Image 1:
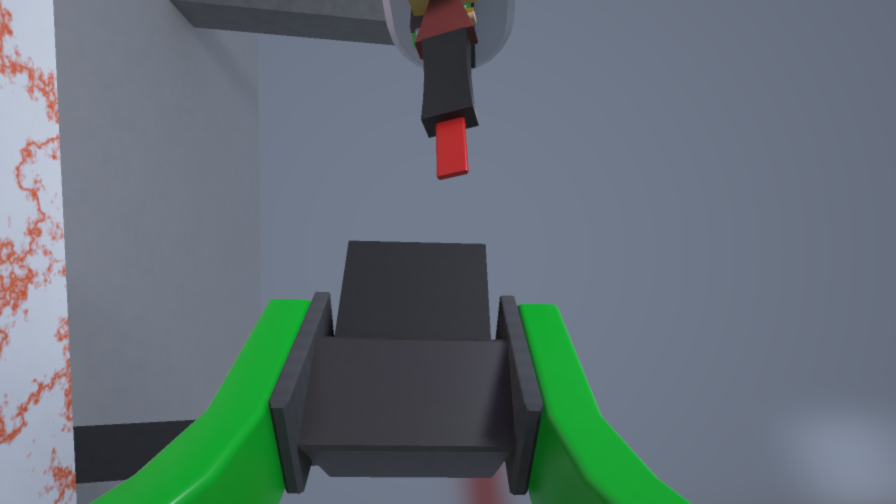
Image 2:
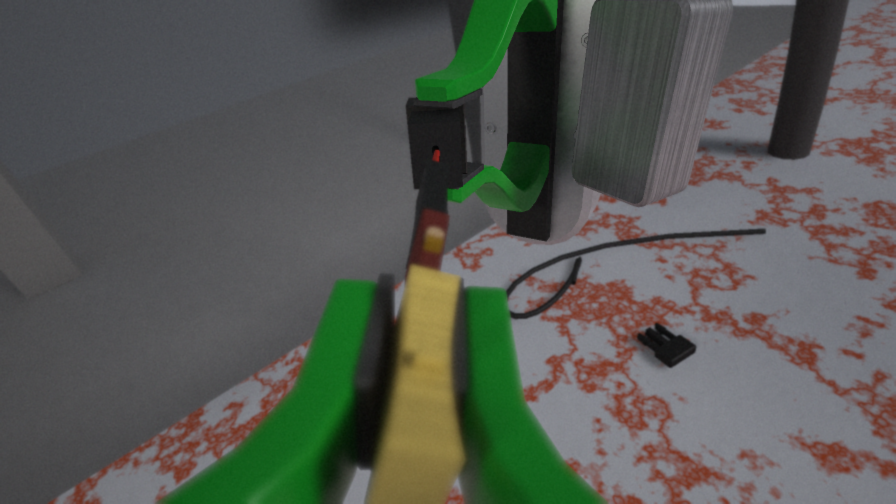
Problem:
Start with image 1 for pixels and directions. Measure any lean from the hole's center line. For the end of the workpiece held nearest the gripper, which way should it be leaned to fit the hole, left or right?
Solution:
right
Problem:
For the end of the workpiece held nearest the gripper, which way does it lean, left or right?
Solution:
left
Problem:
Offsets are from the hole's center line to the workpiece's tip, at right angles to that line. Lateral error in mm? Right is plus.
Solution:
4.7 mm
